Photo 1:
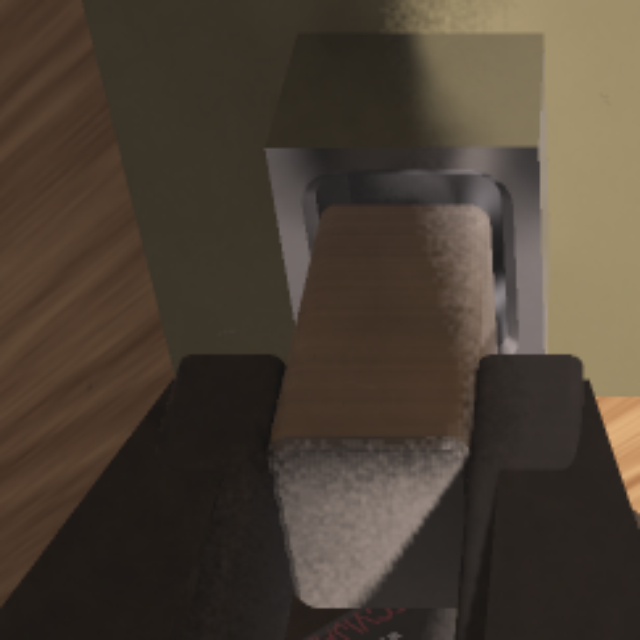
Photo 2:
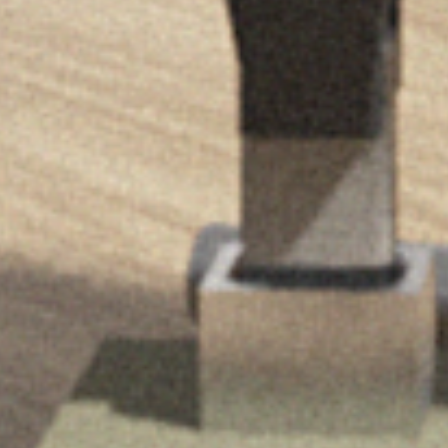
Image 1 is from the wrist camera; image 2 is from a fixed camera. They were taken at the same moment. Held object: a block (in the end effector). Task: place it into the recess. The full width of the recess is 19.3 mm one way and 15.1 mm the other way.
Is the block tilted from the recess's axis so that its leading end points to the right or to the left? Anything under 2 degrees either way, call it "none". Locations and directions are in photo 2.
none
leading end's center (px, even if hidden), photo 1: (412, 286)
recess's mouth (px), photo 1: (414, 274)
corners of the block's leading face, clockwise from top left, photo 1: (325, 205), (482, 205), (491, 361), (348, 361)
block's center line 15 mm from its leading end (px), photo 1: (394, 414)
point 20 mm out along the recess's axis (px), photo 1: (390, 447)
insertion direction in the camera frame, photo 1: [0.00, -0.65, 0.76]
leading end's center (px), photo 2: (320, 254)
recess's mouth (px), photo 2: (319, 268)
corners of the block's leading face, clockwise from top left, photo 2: (257, 239), (395, 242), (385, 268), (244, 265)
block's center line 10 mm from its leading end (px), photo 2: (319, 172)
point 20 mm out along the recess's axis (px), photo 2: (318, 103)
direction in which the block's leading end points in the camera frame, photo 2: [0.01, 0.97, 0.23]
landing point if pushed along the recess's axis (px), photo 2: (320, 268)
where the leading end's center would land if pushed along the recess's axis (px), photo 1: (414, 273)
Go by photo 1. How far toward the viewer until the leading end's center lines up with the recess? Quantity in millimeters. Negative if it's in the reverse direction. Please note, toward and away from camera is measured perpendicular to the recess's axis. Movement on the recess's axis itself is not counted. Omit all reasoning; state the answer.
-0.1
